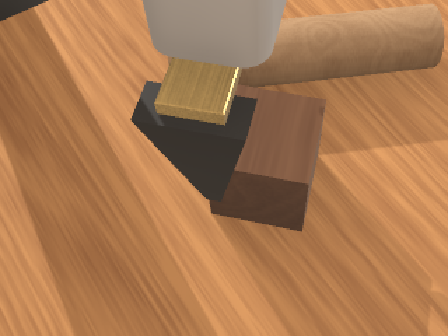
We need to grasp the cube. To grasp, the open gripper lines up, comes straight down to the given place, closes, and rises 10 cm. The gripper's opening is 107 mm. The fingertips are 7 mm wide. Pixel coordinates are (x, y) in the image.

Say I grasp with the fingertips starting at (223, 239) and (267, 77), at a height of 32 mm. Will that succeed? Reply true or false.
true
